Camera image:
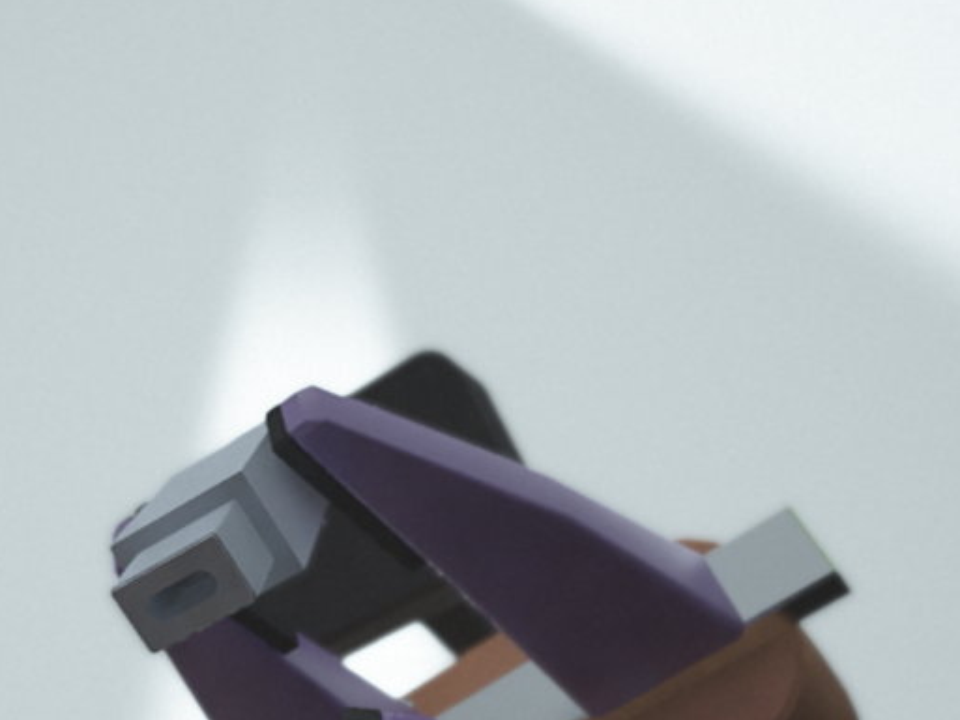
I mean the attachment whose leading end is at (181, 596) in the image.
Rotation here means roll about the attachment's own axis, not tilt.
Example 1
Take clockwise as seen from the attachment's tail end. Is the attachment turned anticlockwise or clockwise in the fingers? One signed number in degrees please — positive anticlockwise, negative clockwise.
6

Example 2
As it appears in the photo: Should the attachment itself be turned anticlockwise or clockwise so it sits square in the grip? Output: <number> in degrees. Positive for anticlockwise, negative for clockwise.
6
